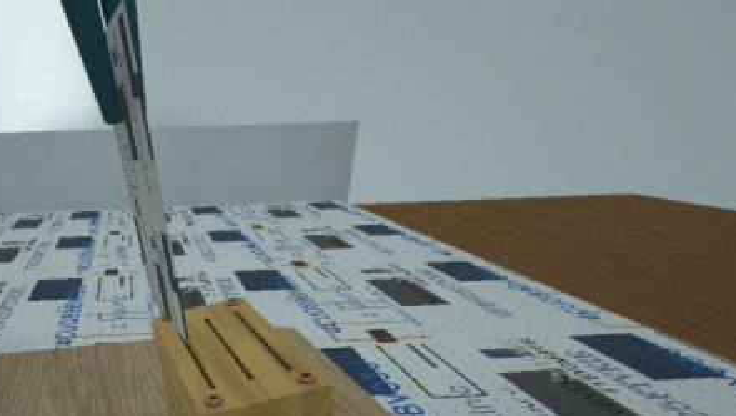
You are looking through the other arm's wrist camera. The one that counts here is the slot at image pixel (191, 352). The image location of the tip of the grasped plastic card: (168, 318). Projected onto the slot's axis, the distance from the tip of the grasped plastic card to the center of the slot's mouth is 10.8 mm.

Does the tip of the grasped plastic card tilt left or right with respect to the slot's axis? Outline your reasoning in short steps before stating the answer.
Tip at (168, 318)
50 mm back along its center line: (136, 166)
If it were straight, that would be at (142, 166)
The difference has a component of 6.1 px left
At about 3.27 px/mm, that's 6.1 / 3.27 = 1.9 mm
Its tail end leans asin(1.9 / 50) = 2° that way, so its tip points right
Answer: right
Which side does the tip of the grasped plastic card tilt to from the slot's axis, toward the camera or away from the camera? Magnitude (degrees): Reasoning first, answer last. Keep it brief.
If it were straight, the grasped plastic card would be seen about 68° from end-on
It's seen about 71° from end-on
Its tail end leans 71 - 68 = 3° away from the camera, so its tip points toward the camera
Answer: toward, 3°
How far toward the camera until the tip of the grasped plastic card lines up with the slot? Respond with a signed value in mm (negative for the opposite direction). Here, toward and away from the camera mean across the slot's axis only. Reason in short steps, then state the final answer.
Tip at (168, 318), slot at (191, 352)
Gap along the axis ≈ 10.8 mm
Pushed straight in, it lands at (172, 345)
Its miss has a component of 9.4 px away from the camera
Scale that way ≈ 1.22 px/mm
Offset = 9.4 / 1.22 = 7.7 mm
Answer: 7.7
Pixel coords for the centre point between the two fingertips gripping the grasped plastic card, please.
(126, 120)
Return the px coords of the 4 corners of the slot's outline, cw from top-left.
(173, 325), (177, 324), (215, 386), (210, 387)
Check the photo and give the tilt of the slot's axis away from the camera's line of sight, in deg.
64°
